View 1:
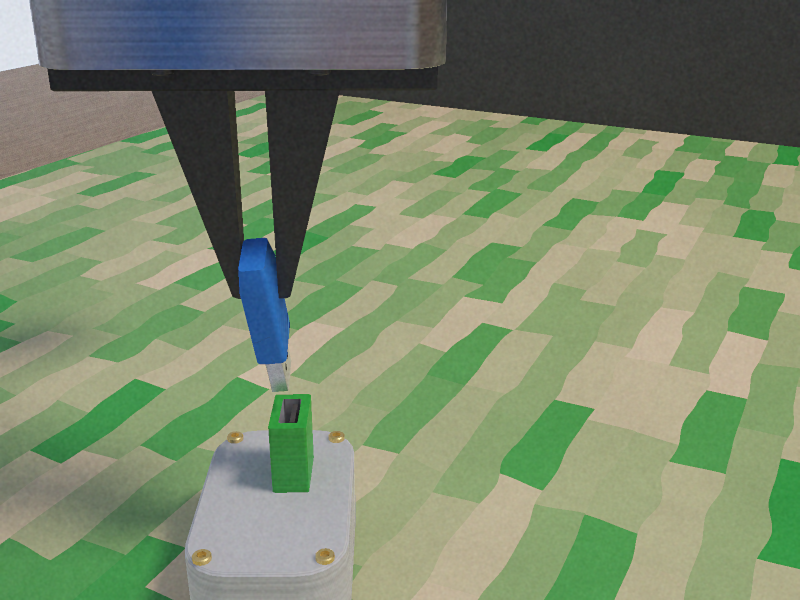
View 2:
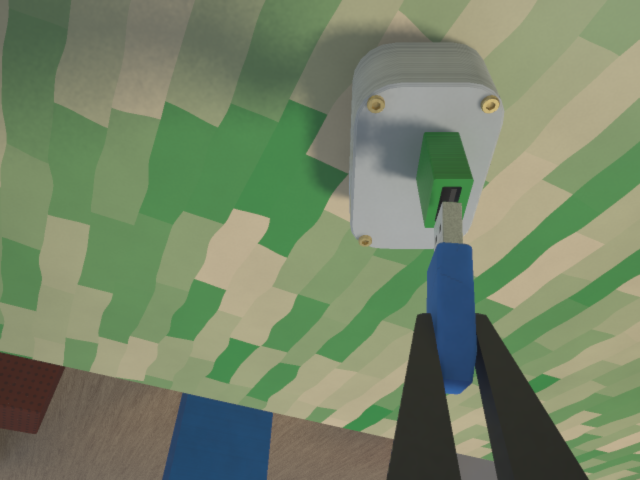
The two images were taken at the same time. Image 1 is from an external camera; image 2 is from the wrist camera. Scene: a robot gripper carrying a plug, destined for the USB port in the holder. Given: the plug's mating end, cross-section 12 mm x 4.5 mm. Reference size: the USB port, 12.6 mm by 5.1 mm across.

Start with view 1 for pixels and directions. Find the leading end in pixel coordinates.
(281, 376)
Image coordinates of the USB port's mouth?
(290, 410)
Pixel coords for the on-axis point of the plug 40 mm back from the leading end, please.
(254, 259)
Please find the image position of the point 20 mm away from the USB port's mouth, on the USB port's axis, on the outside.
(286, 345)
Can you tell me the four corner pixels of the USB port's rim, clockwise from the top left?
(283, 398), (301, 398), (297, 423), (278, 423)
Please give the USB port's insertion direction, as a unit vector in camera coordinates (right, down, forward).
[0.00, 0.91, 0.42]
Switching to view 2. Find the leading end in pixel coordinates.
(447, 215)
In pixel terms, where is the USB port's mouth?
(447, 204)
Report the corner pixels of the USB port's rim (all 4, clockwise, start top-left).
(442, 186), (462, 186), (453, 221), (434, 221)
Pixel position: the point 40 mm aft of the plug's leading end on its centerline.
(450, 379)
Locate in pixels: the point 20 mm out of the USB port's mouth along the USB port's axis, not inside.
(461, 262)
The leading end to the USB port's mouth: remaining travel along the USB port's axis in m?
0.0083 m
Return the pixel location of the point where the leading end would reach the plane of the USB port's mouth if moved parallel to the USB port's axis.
(442, 192)
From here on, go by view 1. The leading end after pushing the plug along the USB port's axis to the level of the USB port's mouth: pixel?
(283, 402)
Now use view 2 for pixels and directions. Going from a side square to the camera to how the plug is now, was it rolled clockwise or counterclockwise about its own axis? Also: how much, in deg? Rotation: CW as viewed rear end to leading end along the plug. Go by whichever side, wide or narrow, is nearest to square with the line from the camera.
clockwise, 11°
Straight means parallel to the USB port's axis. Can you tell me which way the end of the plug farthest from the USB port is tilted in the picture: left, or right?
Left
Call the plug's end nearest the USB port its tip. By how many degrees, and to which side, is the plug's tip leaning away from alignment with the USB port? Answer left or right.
10 degrees, right
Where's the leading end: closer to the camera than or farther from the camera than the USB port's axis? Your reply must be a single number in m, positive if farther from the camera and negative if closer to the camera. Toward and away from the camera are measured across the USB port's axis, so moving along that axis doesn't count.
-0.0047
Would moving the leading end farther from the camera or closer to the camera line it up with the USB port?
farther
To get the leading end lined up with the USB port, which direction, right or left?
right
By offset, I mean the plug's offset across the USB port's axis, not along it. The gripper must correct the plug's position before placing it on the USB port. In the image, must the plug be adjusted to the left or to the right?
To the right
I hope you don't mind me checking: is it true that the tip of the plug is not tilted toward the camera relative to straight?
No
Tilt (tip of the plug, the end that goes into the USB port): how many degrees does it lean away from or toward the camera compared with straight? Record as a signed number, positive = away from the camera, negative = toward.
-12°
